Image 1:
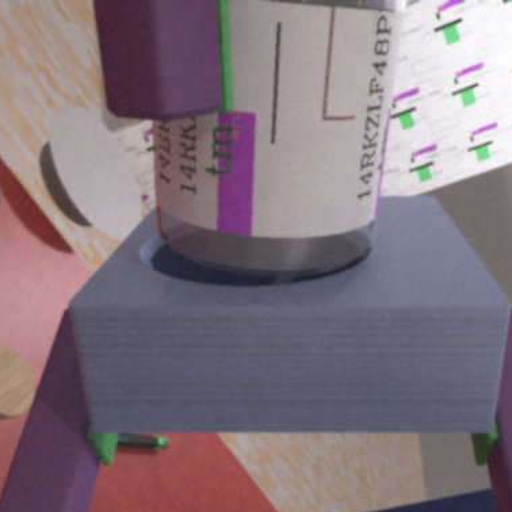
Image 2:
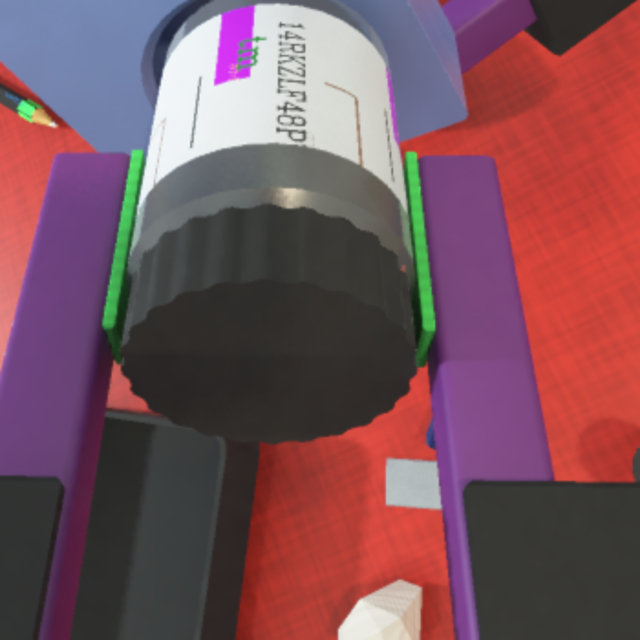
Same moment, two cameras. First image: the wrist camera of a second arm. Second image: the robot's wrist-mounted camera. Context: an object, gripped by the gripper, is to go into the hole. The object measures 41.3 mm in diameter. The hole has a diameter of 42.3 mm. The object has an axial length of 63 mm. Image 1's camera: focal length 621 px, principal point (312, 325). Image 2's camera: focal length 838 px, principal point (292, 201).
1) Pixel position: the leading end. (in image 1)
(266, 237)
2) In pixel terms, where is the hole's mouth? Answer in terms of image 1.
(257, 243)
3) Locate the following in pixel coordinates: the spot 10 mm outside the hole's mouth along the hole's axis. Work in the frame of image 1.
(255, 194)
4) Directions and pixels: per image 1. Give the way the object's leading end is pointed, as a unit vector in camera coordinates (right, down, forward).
[-0.08, 0.88, 0.47]
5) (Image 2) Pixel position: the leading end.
(277, 77)
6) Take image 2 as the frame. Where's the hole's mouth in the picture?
(263, 83)
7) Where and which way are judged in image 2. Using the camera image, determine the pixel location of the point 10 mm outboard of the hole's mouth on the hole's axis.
(261, 120)
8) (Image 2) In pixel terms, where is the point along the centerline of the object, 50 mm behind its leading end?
(271, 292)
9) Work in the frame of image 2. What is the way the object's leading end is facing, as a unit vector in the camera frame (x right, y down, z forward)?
[0.01, -0.72, 0.70]
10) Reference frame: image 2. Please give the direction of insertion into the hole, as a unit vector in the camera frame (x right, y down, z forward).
[0.01, -0.78, 0.62]
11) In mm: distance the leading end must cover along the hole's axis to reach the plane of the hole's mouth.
3 mm
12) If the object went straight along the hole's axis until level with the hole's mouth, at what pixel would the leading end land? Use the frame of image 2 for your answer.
(277, 67)
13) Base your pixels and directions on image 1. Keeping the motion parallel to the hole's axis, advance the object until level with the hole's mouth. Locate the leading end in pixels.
(266, 251)
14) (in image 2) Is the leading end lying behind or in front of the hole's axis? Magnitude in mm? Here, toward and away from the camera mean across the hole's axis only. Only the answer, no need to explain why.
in front, 4 mm
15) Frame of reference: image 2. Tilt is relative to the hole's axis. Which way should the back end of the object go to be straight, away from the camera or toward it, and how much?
Away from the camera, 6 degrees.
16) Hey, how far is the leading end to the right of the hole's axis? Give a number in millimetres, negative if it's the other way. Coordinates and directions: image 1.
2
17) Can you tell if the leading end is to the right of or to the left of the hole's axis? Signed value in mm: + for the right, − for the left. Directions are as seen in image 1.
2
